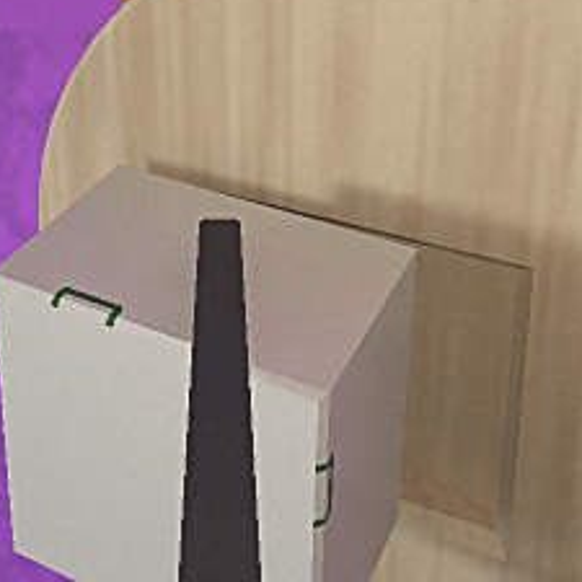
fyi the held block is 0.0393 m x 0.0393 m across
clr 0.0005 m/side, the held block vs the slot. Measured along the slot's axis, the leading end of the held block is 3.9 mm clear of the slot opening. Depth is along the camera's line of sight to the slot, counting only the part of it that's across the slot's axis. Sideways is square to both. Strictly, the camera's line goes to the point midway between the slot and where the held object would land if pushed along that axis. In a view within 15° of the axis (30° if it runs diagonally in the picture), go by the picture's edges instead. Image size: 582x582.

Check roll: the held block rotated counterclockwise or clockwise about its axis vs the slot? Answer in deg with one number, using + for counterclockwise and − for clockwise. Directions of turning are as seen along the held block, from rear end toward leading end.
-0.8
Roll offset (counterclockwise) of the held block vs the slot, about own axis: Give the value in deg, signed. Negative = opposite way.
-0.8
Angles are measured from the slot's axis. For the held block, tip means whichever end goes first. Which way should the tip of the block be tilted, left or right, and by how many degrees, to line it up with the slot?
Left, 2.6 degrees
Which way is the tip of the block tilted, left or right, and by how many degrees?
Right, 2.6 degrees
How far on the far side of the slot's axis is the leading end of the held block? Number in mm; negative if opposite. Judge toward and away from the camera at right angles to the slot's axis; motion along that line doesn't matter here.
-0.8
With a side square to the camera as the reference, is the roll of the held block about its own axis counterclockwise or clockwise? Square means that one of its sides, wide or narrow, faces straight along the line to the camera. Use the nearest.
Counterclockwise
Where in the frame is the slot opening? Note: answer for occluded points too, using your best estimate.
(343, 370)
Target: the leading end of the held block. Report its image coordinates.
(259, 335)
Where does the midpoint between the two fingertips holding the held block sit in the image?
(219, 387)
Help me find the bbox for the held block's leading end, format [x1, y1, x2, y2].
[127, 168, 412, 507]
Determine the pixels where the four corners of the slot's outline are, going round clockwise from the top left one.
(196, 199), (515, 278), (492, 543), (205, 444)
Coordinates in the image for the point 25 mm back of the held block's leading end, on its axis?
(157, 472)
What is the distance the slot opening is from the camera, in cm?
15.1 cm
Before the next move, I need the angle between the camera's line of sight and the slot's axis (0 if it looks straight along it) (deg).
44.6 degrees
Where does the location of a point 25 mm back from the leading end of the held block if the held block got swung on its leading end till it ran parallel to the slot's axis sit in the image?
(165, 479)
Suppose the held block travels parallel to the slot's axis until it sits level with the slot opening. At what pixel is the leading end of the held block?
(271, 317)
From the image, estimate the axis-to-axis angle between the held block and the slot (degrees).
2.6 degrees
